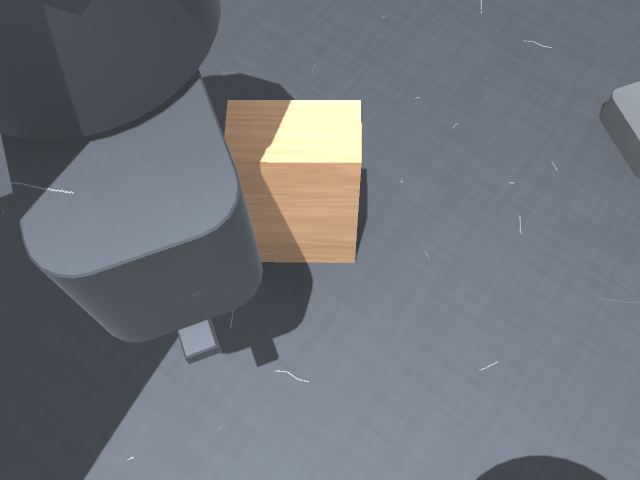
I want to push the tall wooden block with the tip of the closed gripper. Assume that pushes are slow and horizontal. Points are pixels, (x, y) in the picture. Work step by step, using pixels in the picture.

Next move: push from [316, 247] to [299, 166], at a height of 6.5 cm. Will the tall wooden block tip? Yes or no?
Center of mass: [299, 191]
The push is 6.5 cm up, and the edge of the base is 1.2 cm past the center of mass.
Tipping takes table friction over about 0.2, and most tables have more.
Answer: Yes
